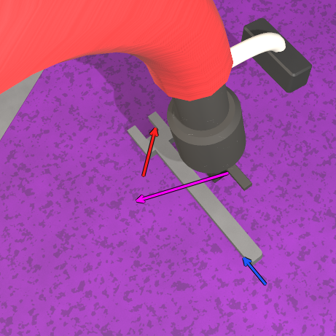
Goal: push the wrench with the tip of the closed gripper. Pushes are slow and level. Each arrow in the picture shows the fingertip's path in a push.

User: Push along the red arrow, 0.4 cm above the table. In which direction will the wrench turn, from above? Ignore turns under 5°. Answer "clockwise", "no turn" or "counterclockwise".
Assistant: clockwise

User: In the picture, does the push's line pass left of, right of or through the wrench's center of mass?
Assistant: Left of it

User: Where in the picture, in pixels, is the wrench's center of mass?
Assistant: (191, 181)

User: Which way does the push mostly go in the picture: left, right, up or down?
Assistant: up

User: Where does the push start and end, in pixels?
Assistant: From (143, 175) to (155, 129)
